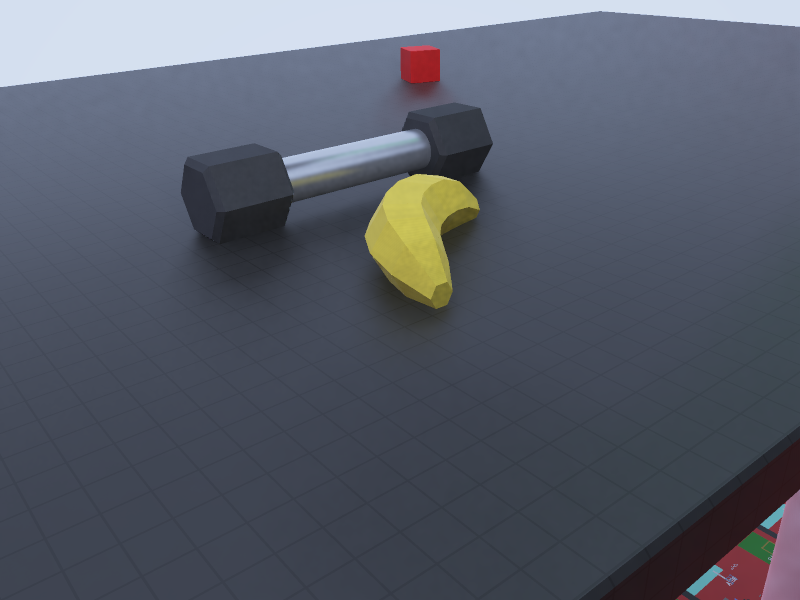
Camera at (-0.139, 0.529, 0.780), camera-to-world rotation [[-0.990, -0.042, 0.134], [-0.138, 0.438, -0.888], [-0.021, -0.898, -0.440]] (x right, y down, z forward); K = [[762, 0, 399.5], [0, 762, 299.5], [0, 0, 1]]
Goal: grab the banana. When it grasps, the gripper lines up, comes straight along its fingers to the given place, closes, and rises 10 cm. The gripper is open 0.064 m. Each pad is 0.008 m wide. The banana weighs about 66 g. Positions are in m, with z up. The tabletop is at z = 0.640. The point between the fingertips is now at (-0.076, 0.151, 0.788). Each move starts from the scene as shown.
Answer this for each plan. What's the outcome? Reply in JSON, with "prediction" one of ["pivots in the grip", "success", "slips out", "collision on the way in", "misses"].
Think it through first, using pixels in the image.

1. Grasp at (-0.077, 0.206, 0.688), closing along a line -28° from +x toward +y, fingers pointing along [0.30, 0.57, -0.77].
Open fingertips: (313, 151) and (428, 172)
Their height above the table: 0.048 m
Way in: clear.
Between the pads: nothing. They close 0.022 m short of it.
Answer: {"prediction": "misses"}

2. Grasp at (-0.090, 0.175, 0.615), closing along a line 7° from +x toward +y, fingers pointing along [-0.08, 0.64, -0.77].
Open fingertips: (345, 283) and (469, 282)
Their height above the table: -0.025 m
Way in: a finger hits the dumbbell at (339, 149).
Answer: {"prediction": "collision on the way in"}
